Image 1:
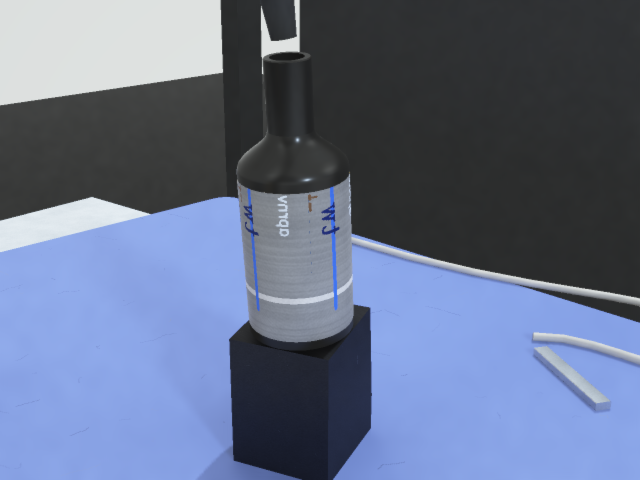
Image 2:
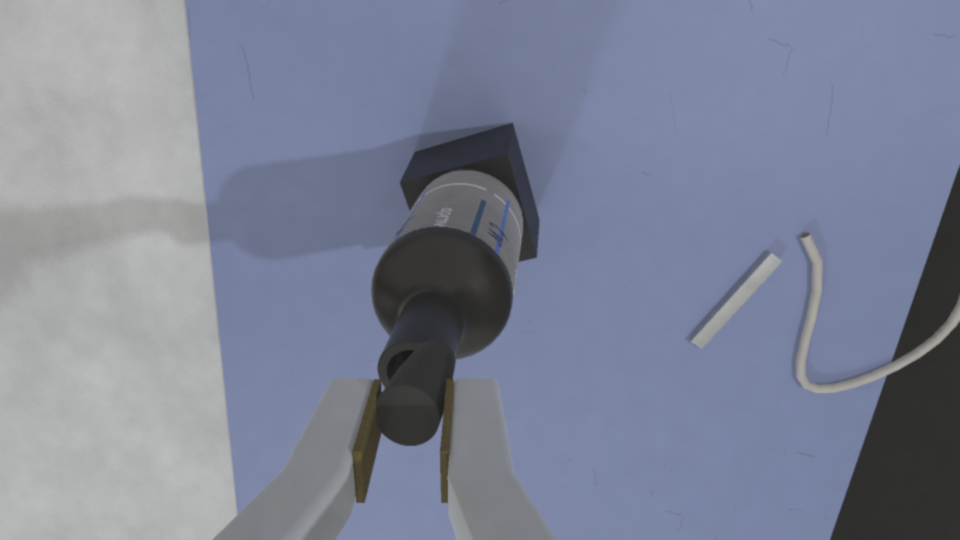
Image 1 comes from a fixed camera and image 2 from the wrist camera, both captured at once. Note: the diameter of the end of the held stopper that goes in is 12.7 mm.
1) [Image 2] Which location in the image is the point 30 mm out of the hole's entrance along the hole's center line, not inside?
[384, 452]
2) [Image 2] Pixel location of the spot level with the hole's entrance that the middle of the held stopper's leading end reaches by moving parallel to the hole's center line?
[438, 349]
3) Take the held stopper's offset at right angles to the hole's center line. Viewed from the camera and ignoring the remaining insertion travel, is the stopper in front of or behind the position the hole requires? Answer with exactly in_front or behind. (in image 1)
behind
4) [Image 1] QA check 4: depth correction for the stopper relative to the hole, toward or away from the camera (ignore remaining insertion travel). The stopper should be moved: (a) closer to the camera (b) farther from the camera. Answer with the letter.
a
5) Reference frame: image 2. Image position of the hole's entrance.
[413, 373]
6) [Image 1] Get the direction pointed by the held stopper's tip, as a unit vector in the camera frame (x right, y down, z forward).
[0.16, 0.92, 0.36]
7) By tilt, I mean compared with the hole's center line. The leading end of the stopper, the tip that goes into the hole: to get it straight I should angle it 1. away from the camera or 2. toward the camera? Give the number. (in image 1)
1
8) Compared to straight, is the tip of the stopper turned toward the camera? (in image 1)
Yes
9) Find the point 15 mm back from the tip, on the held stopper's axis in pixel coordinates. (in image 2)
[420, 388]
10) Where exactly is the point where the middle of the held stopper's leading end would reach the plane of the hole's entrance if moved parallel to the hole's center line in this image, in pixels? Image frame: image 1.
[284, 51]
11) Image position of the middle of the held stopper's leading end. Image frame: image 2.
[434, 359]
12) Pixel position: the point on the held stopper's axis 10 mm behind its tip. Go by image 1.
[279, 11]
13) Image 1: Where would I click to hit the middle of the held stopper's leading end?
[283, 38]
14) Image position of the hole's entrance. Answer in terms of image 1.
[286, 56]
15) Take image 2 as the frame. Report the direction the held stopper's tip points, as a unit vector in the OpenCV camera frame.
[0.14, -0.28, 0.95]
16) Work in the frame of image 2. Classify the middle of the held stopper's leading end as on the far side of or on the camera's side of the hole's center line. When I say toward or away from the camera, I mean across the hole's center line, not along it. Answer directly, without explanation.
Camera's side
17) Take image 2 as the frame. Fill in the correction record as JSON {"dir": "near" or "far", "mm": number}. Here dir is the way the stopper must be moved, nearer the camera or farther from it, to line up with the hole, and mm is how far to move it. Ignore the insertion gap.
{"dir": "far", "mm": 9}
